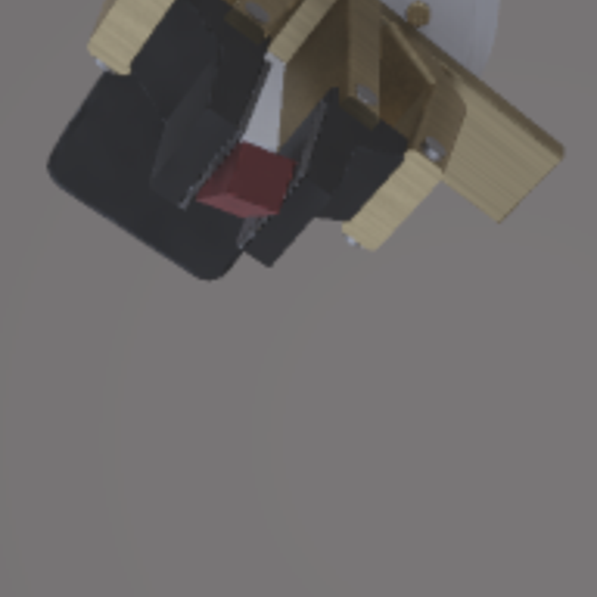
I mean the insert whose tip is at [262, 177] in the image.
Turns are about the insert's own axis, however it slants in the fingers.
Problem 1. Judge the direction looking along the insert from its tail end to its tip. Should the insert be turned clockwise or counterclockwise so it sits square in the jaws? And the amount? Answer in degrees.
14° counterclockwise
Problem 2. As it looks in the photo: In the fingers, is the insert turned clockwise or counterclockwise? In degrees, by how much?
14° counterclockwise
